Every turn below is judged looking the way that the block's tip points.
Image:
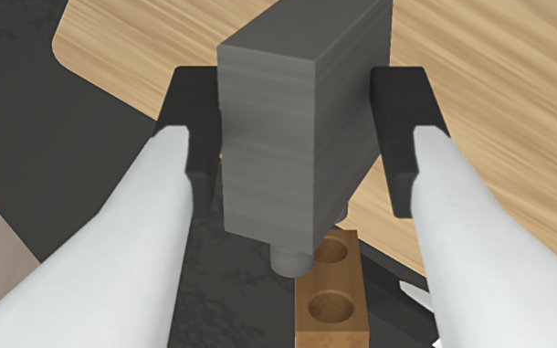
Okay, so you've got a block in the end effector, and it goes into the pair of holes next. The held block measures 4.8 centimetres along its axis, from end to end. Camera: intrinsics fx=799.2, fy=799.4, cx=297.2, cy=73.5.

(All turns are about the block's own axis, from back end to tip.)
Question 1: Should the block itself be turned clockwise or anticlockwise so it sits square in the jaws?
anticlockwise
